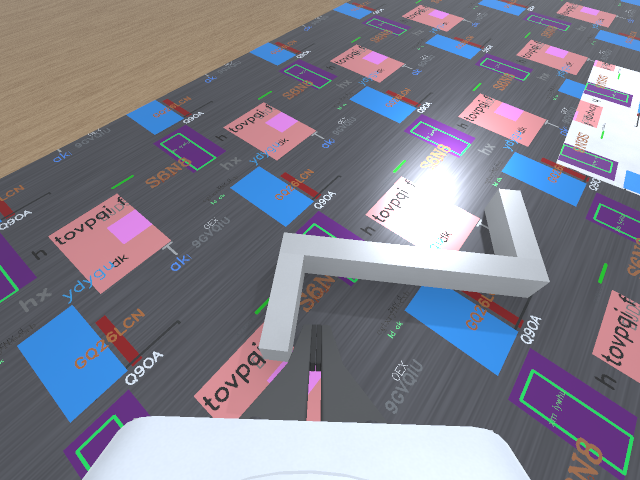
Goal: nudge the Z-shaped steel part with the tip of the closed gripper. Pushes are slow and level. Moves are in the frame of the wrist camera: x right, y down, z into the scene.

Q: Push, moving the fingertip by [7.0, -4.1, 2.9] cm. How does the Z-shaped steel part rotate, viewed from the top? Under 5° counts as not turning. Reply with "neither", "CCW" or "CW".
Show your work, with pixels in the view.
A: The push goes from [316, 328] to [430, 248].
In the view, it goes mostly right.
The center of mass is at [406, 265]. Projected to the push's height, it's at [408, 261].
The push's line passes through the center of mass.
Pushing right, through the center of mass, slides it with almost no turn.
Answer: neither

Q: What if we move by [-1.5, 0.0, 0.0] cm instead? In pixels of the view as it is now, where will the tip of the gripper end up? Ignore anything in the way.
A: [288, 328]
